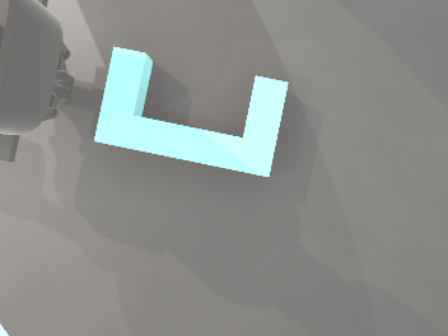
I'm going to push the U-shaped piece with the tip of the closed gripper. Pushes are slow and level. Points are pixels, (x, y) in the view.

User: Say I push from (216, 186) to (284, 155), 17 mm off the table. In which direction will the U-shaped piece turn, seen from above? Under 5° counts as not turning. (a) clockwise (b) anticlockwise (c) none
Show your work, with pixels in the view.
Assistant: In the view, it goes mostly right.
The center of mass is at (190, 124).
The push's line passes below the center of mass.
Pushing right, below the center of mass, turns it counterclockwise.
Answer: b
